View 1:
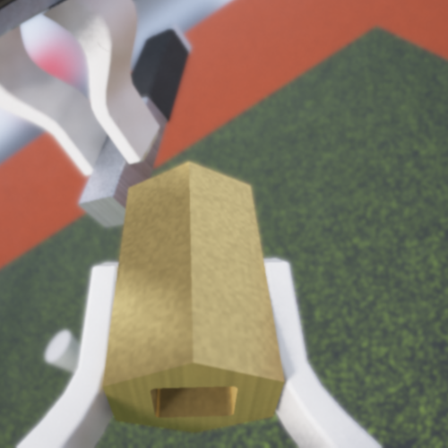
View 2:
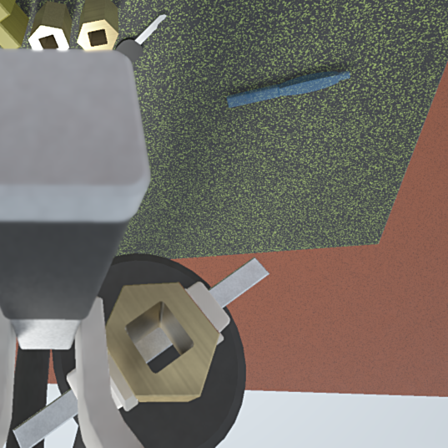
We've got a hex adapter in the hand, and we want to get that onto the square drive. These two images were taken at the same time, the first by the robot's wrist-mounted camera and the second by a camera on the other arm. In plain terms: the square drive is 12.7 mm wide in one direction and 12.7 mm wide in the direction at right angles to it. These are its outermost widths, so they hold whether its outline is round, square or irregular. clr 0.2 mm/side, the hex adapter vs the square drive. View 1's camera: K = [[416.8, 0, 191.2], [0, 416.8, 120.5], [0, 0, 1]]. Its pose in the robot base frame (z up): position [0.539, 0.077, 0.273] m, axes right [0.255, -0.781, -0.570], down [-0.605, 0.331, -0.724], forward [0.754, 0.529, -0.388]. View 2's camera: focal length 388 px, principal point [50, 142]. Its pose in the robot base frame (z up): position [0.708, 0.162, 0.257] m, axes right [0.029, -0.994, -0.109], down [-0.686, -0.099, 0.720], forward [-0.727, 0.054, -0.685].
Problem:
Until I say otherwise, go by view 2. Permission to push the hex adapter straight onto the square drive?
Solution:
Not yet. Tilt the hex adapter's back end 13 degrees left, pivoting on its leading end. Twist it 30 degrees counterclockwise, as seen from its back end. Move the hex adapter 29.7 mm left and 2.5 mm up in the image. Then guide it straight on.
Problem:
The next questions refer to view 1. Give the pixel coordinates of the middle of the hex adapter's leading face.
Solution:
[190, 208]
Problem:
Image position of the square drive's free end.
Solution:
[108, 212]
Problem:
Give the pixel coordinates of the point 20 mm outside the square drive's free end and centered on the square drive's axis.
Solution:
[82, 283]
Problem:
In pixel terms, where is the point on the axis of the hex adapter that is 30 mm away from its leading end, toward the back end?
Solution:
[192, 343]
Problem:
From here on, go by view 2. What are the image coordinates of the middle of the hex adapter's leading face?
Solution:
[158, 335]
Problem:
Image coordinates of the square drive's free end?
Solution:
[45, 320]
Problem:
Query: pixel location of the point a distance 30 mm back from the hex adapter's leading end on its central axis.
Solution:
[157, 351]
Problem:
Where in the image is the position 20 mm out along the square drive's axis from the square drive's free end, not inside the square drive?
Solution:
[45, 334]
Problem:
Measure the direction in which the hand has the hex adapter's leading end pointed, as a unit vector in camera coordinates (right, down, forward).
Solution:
[-0.21, -0.56, -0.80]
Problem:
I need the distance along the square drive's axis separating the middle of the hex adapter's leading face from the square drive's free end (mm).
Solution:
5.7 mm
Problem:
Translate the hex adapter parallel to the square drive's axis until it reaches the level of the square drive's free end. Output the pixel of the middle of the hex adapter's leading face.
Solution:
[163, 331]
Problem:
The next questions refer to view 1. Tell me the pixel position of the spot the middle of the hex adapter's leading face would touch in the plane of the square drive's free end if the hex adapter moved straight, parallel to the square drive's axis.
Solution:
[194, 188]
